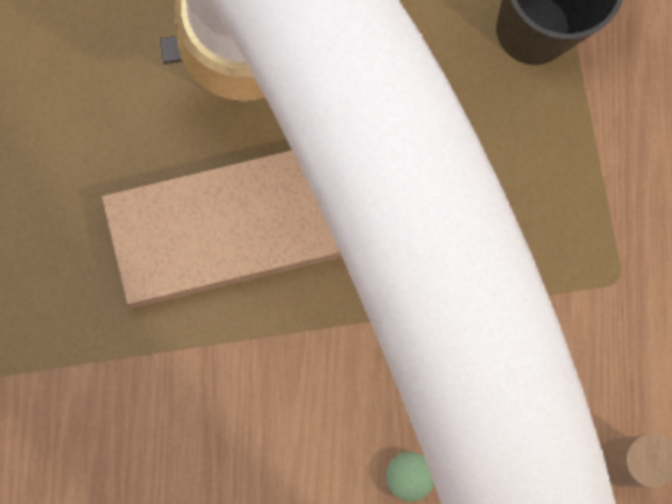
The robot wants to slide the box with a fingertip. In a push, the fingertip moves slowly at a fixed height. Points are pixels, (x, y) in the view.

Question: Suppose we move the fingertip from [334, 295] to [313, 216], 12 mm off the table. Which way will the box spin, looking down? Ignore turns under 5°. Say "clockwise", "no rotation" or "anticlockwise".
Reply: anticlockwise
